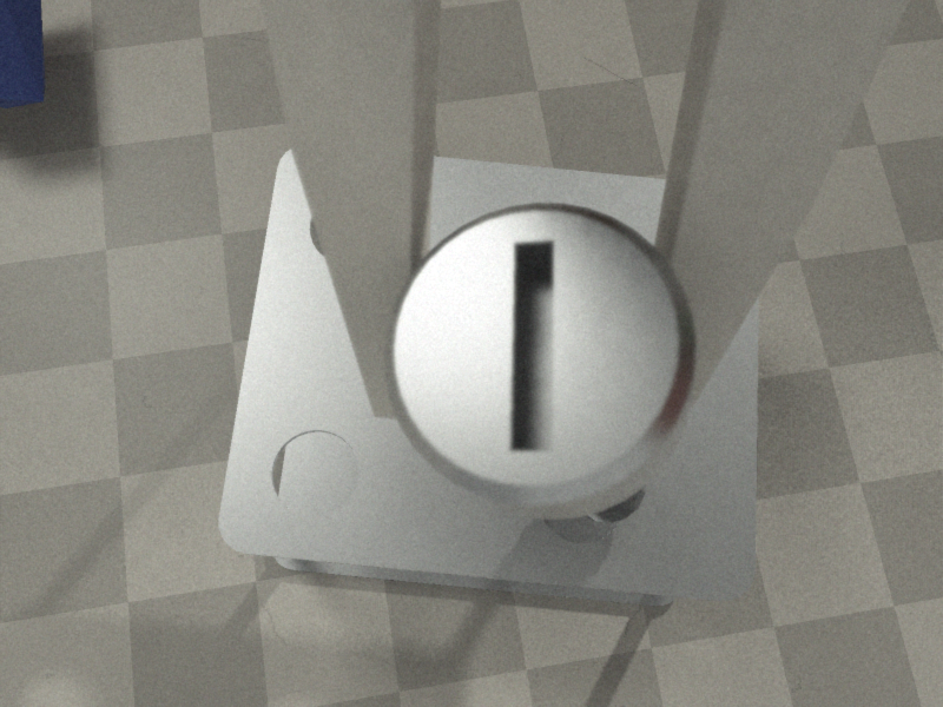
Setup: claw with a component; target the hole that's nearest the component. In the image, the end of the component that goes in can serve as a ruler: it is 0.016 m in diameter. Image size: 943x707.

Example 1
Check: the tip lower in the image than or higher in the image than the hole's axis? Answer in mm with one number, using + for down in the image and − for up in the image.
-2.9
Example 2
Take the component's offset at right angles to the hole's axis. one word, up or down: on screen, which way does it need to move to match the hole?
down
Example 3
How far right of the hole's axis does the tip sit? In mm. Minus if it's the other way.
4.5
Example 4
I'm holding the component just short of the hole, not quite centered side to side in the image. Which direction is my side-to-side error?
Rightward.
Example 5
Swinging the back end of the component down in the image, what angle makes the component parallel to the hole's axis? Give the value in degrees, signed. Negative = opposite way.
0
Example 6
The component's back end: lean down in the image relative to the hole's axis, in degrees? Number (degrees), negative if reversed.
0
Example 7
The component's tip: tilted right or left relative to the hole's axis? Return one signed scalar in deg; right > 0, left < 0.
14
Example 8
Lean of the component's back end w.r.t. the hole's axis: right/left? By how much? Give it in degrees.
left, 14 degrees
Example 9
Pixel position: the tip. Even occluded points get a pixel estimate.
(606,482)
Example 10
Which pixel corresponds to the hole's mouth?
(581,499)
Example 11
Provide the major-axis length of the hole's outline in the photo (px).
88 px
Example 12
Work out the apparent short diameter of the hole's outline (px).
85 px
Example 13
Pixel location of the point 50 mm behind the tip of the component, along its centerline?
(581,434)
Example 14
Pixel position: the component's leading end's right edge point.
(643,481)
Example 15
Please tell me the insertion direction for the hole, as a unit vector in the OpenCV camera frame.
[-0.03, 0.27, 0.96]
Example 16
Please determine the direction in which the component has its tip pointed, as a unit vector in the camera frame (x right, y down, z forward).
[0.21, 0.26, 0.94]
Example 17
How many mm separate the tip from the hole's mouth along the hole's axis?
Can't tell exactly from nearly end-on: roughly 0 to 16 mm. A side view would help.
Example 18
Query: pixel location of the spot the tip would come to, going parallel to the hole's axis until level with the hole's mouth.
(603,484)
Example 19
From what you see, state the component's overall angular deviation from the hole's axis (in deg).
14 degrees
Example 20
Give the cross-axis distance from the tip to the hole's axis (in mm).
5.3 mm
